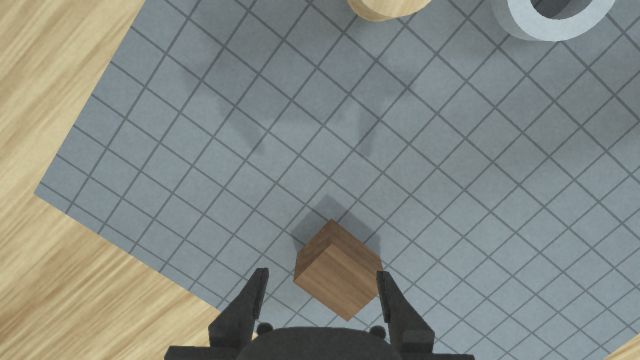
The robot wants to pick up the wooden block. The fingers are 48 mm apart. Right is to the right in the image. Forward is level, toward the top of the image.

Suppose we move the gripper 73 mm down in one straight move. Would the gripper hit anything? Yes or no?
Yes
